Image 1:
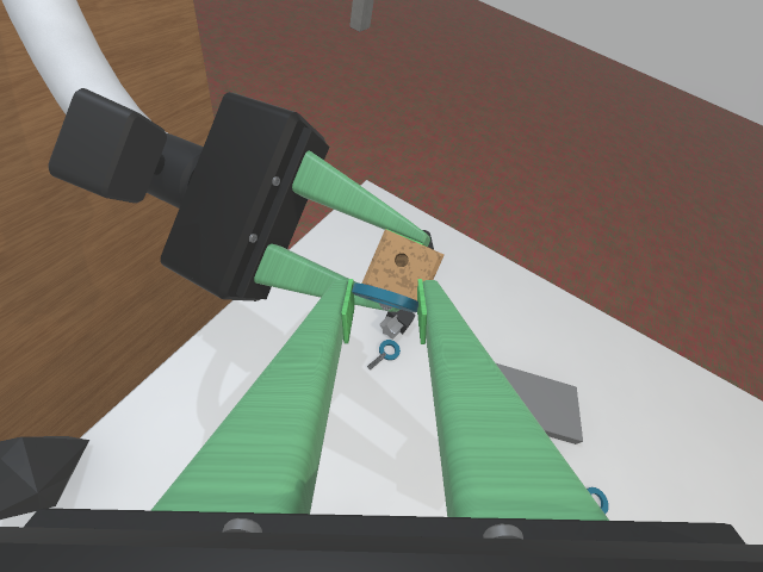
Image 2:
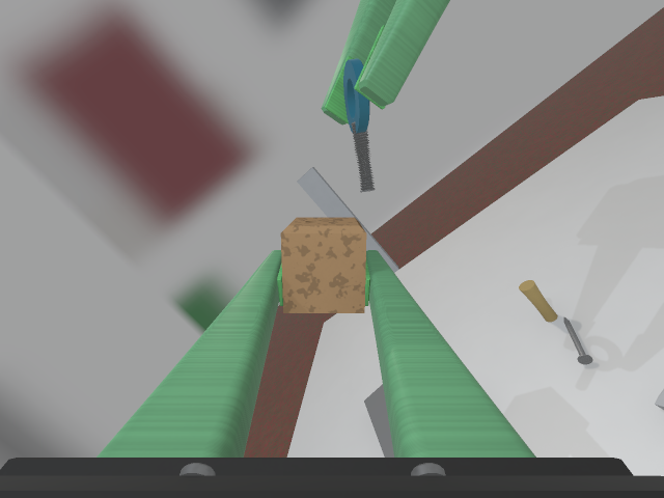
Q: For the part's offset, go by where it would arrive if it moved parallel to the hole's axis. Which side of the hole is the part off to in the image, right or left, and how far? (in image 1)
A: Left, 6.2 mm
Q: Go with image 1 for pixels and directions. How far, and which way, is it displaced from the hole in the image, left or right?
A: 6.2 mm left
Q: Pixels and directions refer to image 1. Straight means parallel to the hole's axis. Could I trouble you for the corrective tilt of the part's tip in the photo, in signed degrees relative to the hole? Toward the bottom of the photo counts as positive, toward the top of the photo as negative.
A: -9°
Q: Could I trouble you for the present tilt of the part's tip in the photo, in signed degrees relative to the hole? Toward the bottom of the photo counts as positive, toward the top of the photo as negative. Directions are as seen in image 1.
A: +9°
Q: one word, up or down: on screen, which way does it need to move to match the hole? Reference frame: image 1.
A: up
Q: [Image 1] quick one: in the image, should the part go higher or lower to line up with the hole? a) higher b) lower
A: a
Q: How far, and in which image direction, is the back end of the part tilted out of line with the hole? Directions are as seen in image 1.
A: 2° to the right
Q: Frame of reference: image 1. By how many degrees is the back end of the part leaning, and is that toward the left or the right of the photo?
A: 2°, toward the right.
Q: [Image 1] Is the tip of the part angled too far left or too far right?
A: Too far left
